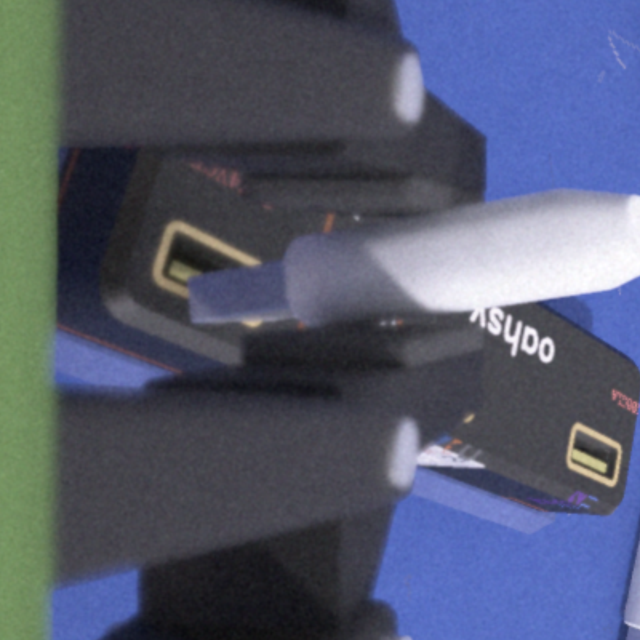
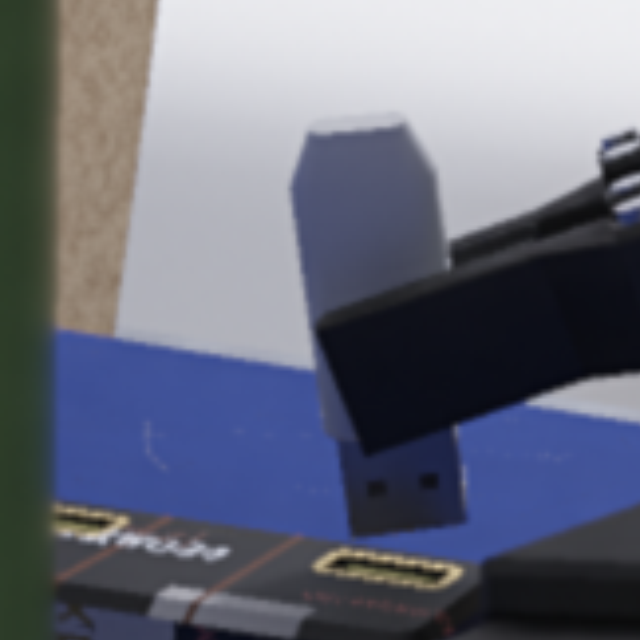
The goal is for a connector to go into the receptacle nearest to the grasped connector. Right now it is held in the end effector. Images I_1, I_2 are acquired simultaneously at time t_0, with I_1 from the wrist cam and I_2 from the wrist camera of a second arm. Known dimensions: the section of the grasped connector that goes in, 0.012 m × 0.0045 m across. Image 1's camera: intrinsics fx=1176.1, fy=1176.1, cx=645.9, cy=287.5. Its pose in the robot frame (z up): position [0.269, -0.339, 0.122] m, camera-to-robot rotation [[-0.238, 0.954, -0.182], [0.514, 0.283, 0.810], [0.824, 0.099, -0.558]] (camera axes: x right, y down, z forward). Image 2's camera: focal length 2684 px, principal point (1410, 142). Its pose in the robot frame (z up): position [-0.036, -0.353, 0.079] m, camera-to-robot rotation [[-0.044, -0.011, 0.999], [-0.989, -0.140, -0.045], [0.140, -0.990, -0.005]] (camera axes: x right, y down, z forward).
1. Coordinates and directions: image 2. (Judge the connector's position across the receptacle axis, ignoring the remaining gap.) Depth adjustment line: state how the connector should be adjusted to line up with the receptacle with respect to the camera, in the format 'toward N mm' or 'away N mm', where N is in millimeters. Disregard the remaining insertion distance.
toward 2.6 mm
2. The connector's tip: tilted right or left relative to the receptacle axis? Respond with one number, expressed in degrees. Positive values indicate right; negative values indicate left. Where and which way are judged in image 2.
+10
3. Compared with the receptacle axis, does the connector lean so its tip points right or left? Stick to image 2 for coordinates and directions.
Right
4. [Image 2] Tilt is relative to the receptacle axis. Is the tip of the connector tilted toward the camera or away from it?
away
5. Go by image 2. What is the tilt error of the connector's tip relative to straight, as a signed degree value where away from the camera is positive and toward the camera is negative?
+6°
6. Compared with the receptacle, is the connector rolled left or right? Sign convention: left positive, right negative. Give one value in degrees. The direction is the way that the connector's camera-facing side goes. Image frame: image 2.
-22
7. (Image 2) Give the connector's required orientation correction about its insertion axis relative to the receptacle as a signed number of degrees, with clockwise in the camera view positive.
22°
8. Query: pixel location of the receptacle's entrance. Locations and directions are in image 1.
(216, 275)
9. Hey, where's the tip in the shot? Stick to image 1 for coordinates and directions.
(230, 299)
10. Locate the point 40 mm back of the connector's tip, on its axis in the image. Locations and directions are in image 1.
(593, 239)
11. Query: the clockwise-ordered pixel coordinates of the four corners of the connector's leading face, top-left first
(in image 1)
(184, 276), (266, 278), (271, 321), (189, 323)
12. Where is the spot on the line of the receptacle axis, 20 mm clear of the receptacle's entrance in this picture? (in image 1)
(357, 266)
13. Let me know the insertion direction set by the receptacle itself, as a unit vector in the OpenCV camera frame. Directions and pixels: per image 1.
[-0.86, 0.04, 0.51]
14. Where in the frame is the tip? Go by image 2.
(410, 524)
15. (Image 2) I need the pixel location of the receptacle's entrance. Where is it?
(388, 569)
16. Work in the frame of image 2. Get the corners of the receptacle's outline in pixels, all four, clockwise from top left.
(319, 568), (341, 553), (455, 570), (435, 585)
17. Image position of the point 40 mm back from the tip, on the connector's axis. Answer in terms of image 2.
(363, 172)
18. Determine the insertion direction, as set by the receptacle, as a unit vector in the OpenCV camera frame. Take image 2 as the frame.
[-0.13, 0.98, 0.15]
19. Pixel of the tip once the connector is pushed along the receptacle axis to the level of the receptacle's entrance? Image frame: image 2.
(407, 561)
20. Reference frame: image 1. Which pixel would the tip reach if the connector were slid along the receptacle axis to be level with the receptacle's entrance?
(202, 301)
